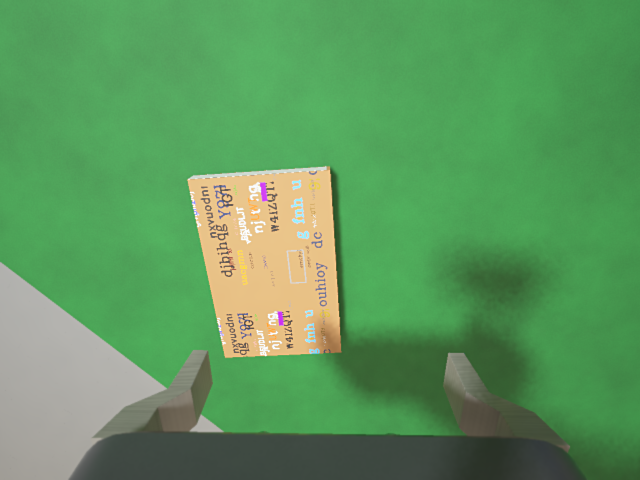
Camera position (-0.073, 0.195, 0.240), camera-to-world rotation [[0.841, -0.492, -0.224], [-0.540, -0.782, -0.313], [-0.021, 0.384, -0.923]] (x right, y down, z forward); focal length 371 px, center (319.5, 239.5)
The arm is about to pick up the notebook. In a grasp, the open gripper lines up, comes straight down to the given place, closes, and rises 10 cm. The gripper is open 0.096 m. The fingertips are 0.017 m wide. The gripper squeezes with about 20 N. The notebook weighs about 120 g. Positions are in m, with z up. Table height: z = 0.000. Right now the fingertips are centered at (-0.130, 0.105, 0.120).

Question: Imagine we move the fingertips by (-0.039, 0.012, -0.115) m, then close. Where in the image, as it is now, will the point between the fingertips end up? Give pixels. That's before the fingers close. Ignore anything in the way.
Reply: (271, 266)

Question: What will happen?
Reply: It's held firmly, and lifts cleanly.
